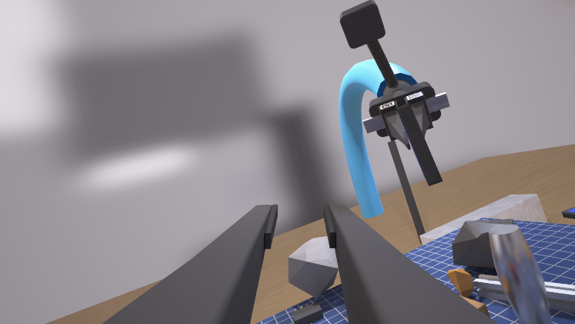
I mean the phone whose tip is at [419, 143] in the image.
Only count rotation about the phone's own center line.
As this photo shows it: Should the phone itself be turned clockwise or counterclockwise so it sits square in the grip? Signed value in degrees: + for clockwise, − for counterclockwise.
+4
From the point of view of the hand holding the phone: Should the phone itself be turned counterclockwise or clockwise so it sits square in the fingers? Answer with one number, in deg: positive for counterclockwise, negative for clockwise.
+4
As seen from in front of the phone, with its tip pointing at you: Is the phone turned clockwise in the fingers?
no
